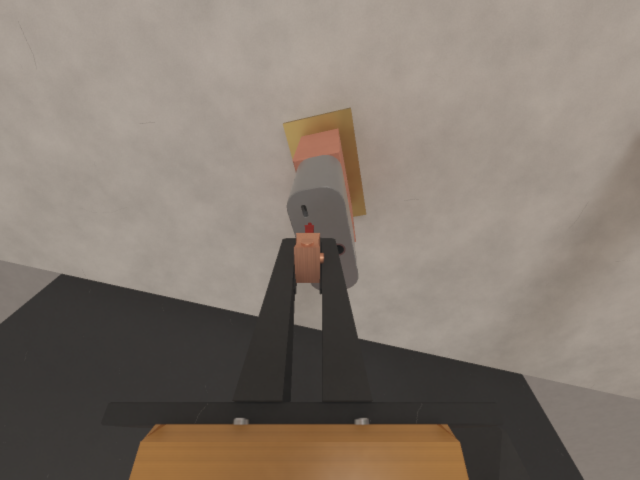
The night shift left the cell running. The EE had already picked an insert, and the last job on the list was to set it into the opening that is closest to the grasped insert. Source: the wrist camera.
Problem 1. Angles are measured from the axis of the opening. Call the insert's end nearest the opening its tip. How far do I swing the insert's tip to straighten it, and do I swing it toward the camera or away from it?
5°, toward the camera
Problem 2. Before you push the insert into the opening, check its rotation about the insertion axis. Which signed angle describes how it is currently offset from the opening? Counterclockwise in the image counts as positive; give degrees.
-12°
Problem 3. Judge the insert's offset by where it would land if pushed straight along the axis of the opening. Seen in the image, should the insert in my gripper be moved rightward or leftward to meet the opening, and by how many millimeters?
Leftward, 4.2 mm
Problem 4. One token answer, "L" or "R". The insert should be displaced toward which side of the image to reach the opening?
L
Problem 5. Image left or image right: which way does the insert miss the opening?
Image right
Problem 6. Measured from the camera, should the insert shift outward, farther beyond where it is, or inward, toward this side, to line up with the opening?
Inward
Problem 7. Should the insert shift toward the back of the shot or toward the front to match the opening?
Toward the front
